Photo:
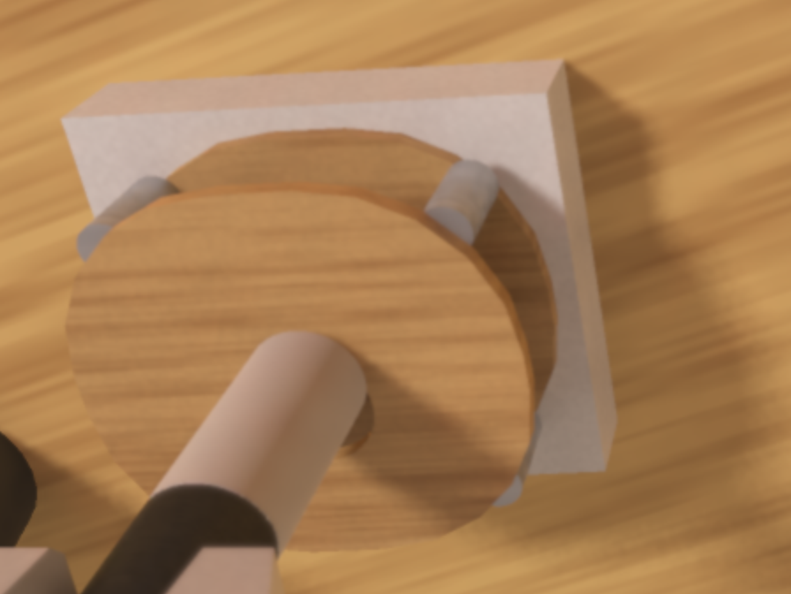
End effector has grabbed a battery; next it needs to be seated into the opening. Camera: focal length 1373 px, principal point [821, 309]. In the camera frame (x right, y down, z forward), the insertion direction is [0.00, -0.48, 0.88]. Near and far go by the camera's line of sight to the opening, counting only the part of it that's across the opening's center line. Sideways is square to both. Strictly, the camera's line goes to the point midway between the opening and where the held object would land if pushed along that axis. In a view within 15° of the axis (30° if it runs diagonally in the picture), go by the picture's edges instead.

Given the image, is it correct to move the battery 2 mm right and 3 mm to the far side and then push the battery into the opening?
Yes. It's already straight, so go ahead.
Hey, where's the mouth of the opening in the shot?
[311, 409]
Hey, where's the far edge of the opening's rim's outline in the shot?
[285, 451]
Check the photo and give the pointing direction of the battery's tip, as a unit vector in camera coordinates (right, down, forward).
[0.00, -0.48, 0.88]
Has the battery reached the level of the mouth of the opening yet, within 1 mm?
Yes
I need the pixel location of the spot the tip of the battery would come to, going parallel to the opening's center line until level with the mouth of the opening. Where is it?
[309, 378]
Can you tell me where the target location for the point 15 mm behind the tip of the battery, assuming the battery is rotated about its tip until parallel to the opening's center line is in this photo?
[248, 475]
